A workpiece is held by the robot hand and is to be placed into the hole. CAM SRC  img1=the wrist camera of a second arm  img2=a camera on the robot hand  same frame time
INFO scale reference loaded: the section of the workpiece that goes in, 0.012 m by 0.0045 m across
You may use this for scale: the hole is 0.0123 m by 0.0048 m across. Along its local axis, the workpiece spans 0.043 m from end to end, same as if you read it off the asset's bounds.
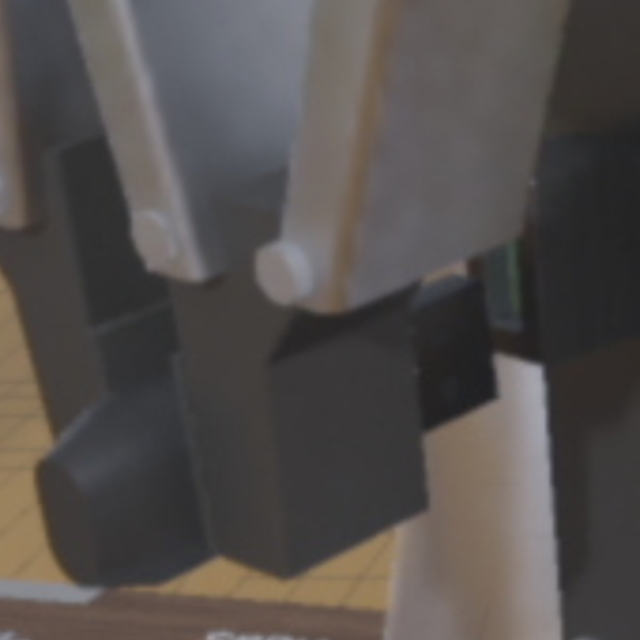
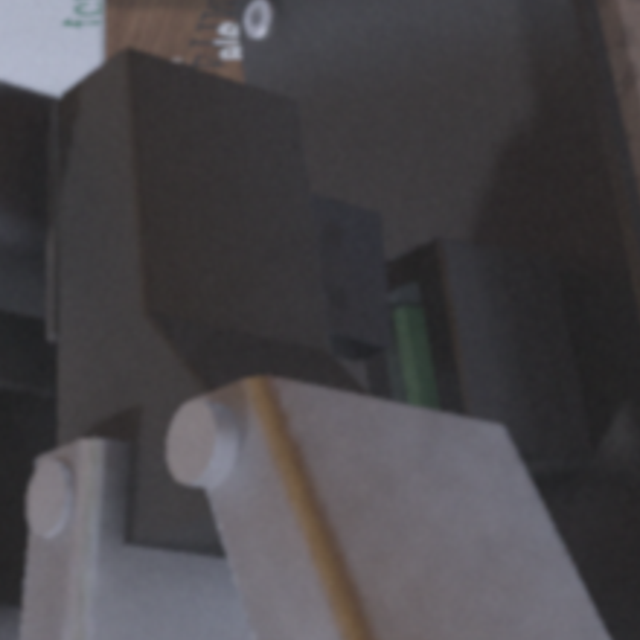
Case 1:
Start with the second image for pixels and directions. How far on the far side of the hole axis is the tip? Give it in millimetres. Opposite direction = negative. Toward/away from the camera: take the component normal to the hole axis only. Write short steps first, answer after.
The second image: tip at [370, 287], hole at [408, 359]
The first image: tip at [477, 335], hole at [499, 265]
Let g be the gap along the axis, d the offset away from the second image's camera, and s the offset downward in the second image
s ≈ -5.5 mm
In the second image it looks 3.7 mm out along the axis: 0.71 g + 0.71 d + 0.02 s = 3.7
In the first image it looks 3.8 mm out along the axis: 0.81 g - 0.43 d - 0.41 s = 3.8
Solving: g = 3.1 mm, d = 2.3 mm
So: 2.3

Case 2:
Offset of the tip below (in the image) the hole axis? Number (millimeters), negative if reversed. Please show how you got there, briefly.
Tip at [370, 287], hole at [408, 359]
Gap along the axis ≈ 3.2 mm
Pushed straight in, it lands at [397, 291]
Its miss has a component of 65.8 px up in the image
Scale that way ≈ 12.04 px/mm
Offset = 65.8 / 12.04 = 5.5 mm
So: -5.5

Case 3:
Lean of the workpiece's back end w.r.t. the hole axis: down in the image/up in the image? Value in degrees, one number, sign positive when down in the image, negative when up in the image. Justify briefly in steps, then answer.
Tip at [370, 287]
30 mm back along its center line: [61, 209]
If it were straight, that would be at [70, 241]
The difference has a component of 32.0 px up in the image
At about 13.65 px/mm, that's 32.0 / 13.65 = 2.3 mm
Its back end leans asin(2.3 / 30) = 4° that way, so its tip points down in the image
So: -4

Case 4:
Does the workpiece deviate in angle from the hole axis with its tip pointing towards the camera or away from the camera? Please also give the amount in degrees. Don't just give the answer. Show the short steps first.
If it were straight, the workpiece would be seen about 46° from end-on
It's seen about 51° from end-on
Its back end leans 51 - 46 = 5° away from the camera, so its tip points towards the camera
So: towards, 5°
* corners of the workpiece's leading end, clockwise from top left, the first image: [451, 270], [484, 279], [502, 398], [469, 388]
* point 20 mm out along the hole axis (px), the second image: [220, 336]
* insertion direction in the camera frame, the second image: [0.82, 0.14, 0.56]
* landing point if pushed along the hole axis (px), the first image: [504, 326]
